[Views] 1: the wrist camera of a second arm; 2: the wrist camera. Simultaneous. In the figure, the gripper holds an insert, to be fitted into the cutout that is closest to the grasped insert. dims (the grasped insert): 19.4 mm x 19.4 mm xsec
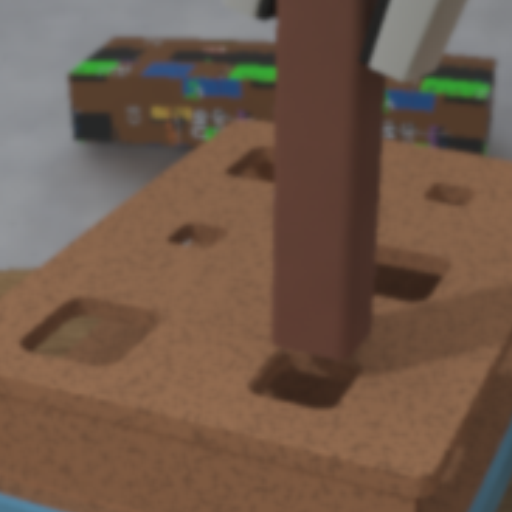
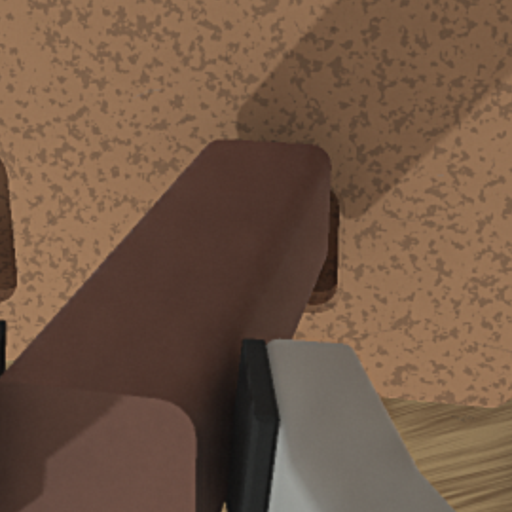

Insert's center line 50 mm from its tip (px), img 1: (329, 131)
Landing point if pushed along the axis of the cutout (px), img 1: (321, 357)
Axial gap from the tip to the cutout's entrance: 6.0 mm
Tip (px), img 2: (264, 204)
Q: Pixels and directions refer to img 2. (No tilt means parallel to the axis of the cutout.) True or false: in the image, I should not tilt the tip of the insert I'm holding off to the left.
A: False
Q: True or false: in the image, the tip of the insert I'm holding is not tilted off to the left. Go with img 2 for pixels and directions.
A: True
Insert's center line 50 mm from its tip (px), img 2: (183, 335)
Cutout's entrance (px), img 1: (306, 376)
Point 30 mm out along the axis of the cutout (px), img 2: (232, 331)
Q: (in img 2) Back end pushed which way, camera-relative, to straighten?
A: Away from the camera.
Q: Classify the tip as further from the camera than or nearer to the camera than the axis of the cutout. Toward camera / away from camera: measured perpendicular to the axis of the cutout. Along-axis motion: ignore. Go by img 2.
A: Nearer
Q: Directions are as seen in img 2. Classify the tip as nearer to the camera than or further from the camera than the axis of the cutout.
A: Nearer
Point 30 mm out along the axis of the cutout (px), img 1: (306, 261)
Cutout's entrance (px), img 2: (270, 245)
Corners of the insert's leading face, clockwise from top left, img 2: (201, 137), (332, 145), (326, 270), (200, 259)
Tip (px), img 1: (321, 335)
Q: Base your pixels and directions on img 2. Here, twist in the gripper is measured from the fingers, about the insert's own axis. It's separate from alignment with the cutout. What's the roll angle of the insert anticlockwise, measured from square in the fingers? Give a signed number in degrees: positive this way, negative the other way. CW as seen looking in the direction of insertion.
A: 5
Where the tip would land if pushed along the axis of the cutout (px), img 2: (271, 190)
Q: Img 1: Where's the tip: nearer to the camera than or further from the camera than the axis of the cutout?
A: Further
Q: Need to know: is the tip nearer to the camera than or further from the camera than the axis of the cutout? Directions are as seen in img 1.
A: Further
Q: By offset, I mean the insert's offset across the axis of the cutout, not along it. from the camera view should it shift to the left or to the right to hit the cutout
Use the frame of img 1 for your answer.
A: to the left
